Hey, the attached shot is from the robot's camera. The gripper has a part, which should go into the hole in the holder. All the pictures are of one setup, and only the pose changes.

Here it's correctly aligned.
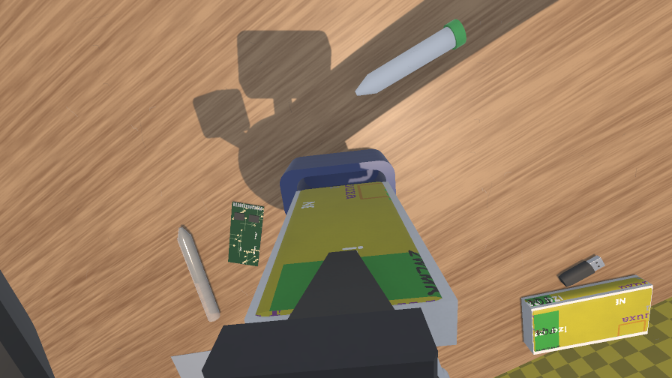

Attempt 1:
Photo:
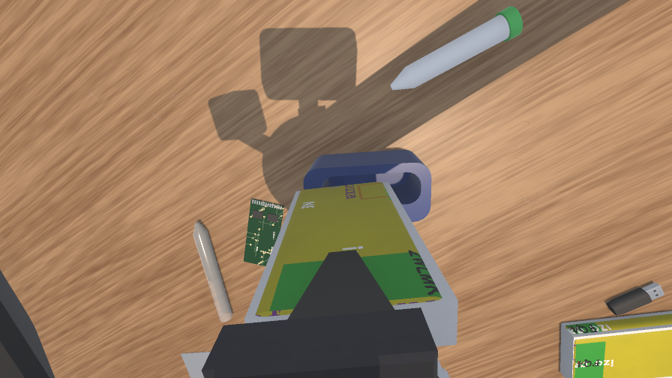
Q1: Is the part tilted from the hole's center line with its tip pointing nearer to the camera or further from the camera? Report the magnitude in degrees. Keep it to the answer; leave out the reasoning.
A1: 0°
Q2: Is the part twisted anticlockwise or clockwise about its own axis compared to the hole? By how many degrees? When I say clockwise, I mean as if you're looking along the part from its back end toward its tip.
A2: Anticlockwise, 2°
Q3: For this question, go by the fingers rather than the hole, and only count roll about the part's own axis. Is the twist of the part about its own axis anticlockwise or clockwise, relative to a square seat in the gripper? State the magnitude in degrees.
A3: 0°
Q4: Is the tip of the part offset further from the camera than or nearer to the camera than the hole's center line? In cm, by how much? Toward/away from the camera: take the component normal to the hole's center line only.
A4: Further, 0.4 cm
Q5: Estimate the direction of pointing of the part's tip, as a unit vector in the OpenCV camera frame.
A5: [0.00, -0.32, 0.95]

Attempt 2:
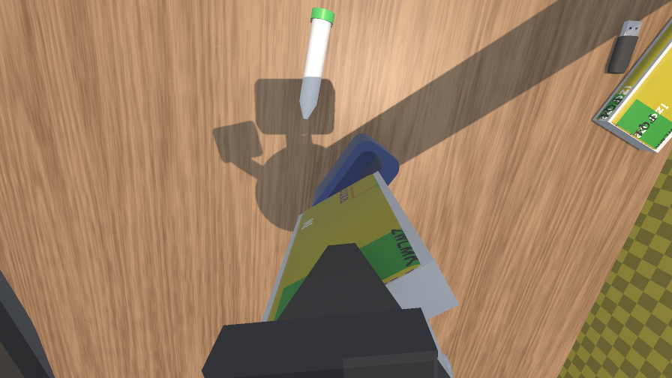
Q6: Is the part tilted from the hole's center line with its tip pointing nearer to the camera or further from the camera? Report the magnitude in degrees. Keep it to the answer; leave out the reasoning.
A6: Further, 3°
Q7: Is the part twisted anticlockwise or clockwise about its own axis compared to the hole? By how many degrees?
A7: Clockwise, 24°
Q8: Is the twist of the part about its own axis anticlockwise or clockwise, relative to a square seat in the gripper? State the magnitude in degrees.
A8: Anticlockwise, 24°
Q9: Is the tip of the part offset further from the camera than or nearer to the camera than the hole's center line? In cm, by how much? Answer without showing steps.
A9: Nearer, 0.5 cm
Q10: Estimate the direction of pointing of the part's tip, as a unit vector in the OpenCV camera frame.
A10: [0.01, -0.27, 0.96]

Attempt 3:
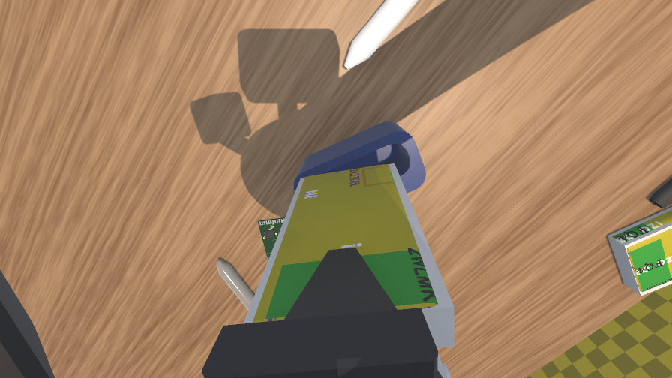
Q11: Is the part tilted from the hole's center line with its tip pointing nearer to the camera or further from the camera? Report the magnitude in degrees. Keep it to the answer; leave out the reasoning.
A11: Nearer, 4°
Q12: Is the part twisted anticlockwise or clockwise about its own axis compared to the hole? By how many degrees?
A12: Clockwise, 14°
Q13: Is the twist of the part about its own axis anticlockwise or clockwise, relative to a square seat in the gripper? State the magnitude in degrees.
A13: Anticlockwise, 4°
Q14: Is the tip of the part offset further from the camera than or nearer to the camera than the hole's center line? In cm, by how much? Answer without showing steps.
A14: Further, 0.3 cm
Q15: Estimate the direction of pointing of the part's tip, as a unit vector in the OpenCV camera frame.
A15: [0.04, -0.42, 0.90]

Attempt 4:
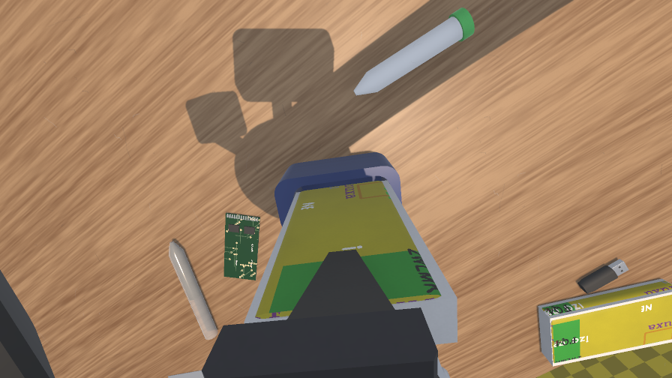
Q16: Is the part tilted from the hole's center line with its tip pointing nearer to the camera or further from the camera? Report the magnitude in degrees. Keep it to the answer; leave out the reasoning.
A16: 0°
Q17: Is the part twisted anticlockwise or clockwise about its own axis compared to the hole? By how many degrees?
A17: 0°
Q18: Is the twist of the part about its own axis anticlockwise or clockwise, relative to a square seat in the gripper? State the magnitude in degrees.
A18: Anticlockwise, 2°
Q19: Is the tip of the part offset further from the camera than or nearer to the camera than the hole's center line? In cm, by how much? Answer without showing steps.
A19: 0.0 cm
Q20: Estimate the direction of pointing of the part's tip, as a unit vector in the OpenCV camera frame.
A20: [0.00, -0.32, 0.95]

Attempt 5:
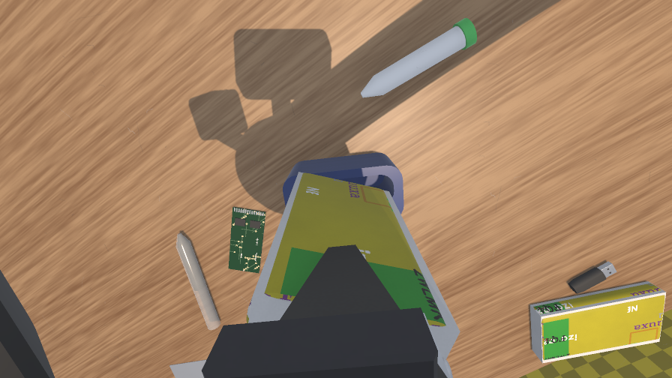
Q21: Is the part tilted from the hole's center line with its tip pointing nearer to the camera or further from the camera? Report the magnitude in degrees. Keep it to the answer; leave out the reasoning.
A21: Nearer, 2°
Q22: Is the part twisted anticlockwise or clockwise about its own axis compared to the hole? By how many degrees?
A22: Clockwise, 19°
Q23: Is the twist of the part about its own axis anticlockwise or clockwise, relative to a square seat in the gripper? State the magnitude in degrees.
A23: Clockwise, 19°
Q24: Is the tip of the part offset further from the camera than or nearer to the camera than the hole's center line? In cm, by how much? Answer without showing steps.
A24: Nearer, 0.6 cm
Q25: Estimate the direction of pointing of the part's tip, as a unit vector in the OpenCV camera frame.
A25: [-0.01, -0.36, 0.93]

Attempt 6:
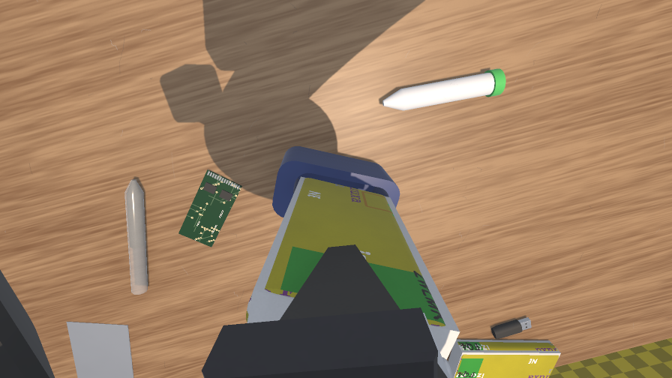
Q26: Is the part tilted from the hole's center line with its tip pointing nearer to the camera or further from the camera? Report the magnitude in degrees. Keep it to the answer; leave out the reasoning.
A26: Further, 3°
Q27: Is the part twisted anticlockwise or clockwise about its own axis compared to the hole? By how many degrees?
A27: 0°
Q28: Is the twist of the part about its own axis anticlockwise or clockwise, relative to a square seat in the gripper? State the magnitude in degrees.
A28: Clockwise, 20°
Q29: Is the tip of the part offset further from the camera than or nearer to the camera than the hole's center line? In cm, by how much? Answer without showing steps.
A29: 0.0 cm
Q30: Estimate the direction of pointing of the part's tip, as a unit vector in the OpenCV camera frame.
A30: [0.00, -0.32, 0.95]

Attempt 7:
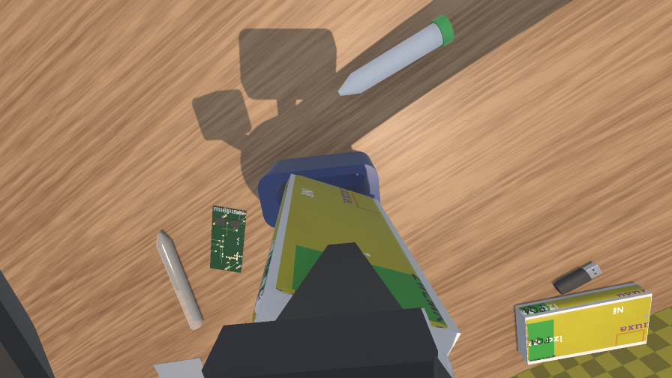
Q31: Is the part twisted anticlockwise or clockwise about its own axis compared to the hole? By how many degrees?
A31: Clockwise, 26°
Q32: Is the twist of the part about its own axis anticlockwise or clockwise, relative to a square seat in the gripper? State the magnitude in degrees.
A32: Clockwise, 26°
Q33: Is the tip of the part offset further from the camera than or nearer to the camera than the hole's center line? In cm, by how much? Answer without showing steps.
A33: Nearer, 0.1 cm
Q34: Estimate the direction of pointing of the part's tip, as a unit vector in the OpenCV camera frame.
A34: [-0.09, -0.32, 0.94]
